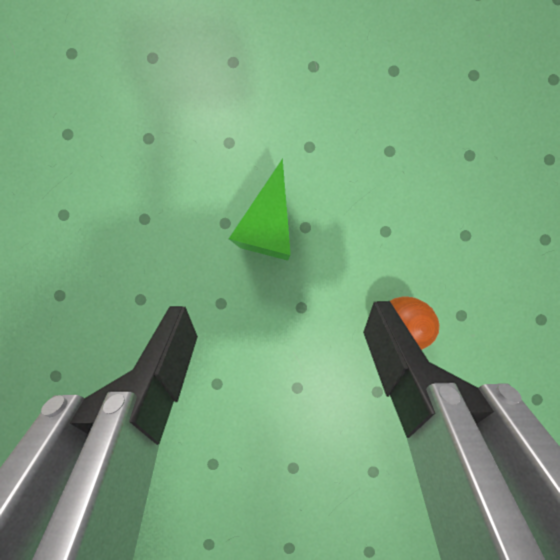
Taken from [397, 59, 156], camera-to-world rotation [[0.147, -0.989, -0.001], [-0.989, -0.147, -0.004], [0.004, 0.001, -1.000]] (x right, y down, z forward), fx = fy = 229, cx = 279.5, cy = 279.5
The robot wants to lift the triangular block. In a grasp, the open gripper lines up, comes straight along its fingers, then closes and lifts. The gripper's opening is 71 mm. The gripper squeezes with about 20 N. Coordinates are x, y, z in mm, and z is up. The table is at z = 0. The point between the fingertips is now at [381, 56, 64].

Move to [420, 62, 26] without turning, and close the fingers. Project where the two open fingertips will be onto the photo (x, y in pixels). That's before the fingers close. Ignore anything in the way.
[217, 241] and [341, 238]

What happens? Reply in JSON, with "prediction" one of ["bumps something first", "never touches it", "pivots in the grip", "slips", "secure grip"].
{"prediction": "secure grip"}
